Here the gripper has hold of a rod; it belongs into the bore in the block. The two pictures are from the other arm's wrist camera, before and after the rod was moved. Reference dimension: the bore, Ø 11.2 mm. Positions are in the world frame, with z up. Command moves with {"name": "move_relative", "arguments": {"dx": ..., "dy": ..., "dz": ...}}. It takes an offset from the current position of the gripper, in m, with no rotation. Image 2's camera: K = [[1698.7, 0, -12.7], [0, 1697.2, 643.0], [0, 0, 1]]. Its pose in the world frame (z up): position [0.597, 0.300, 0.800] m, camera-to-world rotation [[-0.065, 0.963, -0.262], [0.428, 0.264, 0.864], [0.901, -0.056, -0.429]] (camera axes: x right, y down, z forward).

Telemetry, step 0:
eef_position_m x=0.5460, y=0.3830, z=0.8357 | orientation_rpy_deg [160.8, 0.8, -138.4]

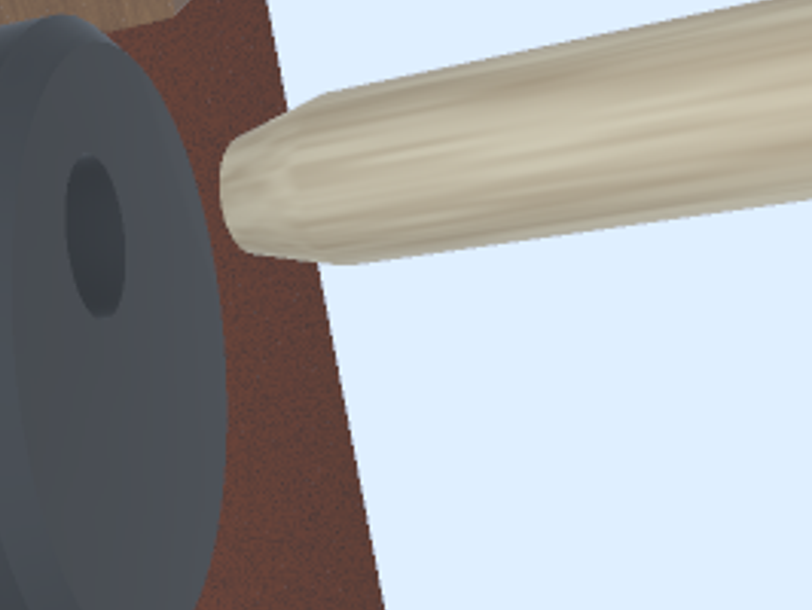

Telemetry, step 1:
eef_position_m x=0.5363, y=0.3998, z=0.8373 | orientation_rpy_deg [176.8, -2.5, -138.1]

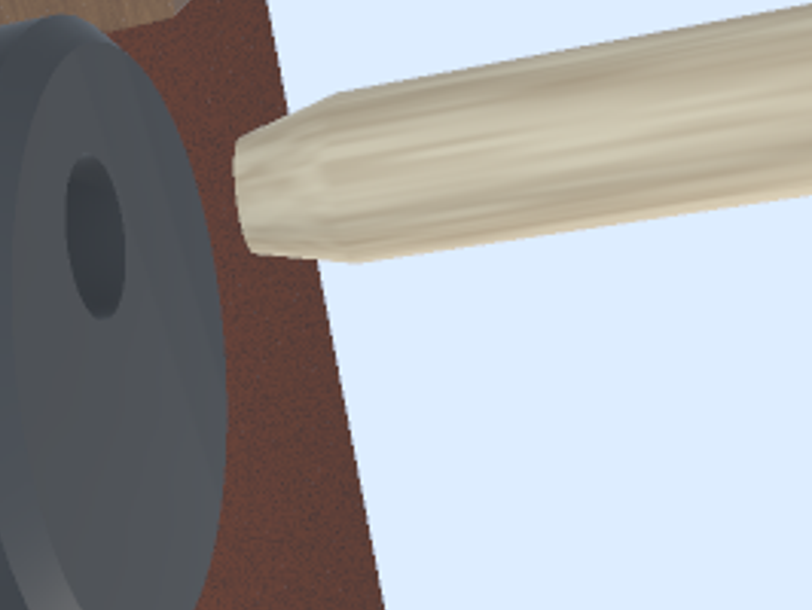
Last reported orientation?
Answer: [176.8, -2.5, -138.1]
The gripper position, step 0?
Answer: x=0.5460, y=0.3830, z=0.8357
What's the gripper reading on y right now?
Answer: 0.3998
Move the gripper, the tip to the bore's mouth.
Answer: {"name": "move_relative", "arguments": {"dx": 0.0010, "dy": 0.0004, "dz": -0.0108}}
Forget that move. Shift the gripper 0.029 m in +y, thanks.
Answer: {"name": "move_relative", "arguments": {"dx": 0.0000, "dy": 0.0290, "dz": 0.0000}}
